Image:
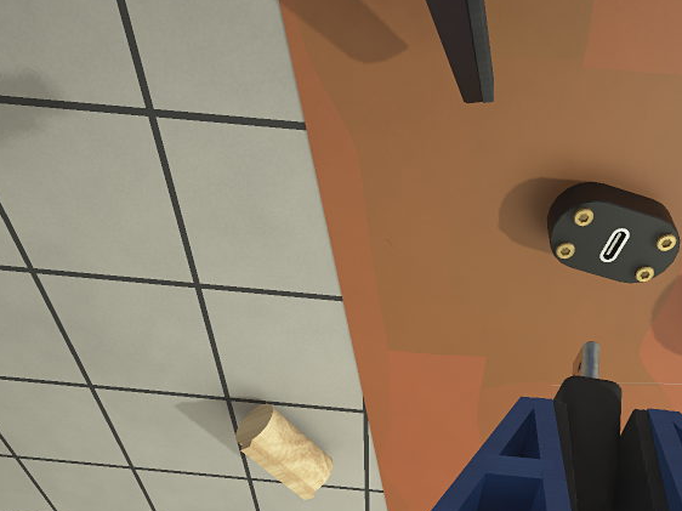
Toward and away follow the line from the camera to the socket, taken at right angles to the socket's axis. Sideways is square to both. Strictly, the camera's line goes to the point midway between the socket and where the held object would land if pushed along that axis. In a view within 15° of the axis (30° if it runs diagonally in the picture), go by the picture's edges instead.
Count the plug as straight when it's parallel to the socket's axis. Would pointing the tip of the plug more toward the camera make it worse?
Yes

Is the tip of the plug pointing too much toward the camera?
Yes

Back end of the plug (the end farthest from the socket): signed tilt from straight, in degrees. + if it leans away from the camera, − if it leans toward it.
16°

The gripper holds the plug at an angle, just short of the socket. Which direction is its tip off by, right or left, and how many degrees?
Right, 13 degrees

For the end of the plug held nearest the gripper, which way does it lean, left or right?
left

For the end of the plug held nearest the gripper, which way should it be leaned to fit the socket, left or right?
right

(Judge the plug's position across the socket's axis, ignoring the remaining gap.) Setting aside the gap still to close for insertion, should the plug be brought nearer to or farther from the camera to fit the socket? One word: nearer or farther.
farther

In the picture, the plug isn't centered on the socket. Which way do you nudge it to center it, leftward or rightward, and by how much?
Rightward, 9.4 mm

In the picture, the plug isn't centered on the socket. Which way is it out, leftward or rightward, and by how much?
Leftward, 9.4 mm

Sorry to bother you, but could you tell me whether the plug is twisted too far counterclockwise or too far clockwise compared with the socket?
Counterclockwise

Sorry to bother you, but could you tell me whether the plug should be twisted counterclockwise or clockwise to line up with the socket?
Clockwise
